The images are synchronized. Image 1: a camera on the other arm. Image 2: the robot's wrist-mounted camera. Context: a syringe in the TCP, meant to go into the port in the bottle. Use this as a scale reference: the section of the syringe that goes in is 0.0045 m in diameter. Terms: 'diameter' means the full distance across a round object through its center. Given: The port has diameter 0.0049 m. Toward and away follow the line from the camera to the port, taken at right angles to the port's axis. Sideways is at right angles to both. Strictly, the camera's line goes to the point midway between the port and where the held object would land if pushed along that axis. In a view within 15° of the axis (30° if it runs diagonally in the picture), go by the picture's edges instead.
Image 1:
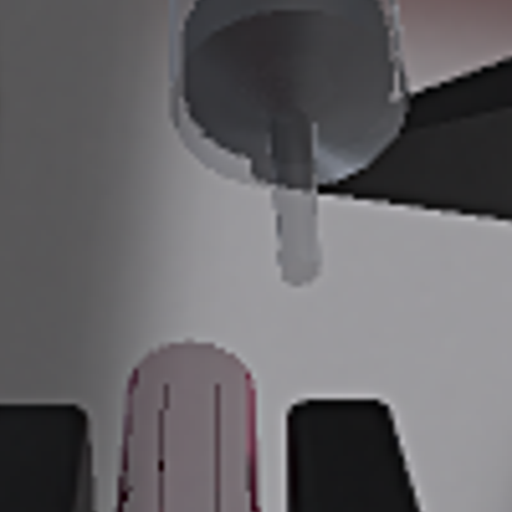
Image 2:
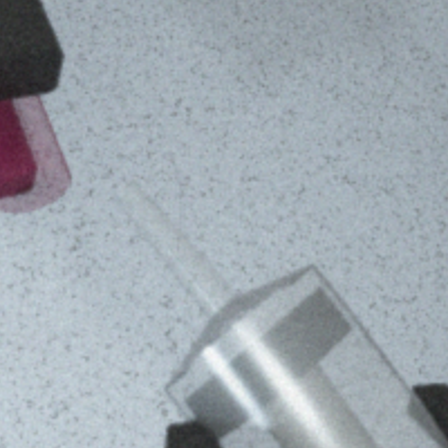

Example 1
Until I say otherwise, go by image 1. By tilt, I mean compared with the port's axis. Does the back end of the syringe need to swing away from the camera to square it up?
Yes
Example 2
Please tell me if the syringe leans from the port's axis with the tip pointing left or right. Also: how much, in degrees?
0°
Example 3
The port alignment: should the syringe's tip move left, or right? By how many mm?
10 mm left
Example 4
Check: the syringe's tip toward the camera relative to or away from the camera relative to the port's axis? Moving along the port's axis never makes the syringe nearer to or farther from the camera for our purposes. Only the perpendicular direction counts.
toward
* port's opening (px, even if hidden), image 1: x=190, y=395
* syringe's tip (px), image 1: x=300, y=272
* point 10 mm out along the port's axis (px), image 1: x=192, y=340
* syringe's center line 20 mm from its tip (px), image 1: x=290, y=117
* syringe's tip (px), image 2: x=123, y=189
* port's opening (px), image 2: x=32, y=191
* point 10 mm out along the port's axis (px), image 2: x=54, y=255
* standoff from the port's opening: 8 mm
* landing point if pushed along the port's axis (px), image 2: x=102, y=139
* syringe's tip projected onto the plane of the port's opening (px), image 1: x=304, y=314
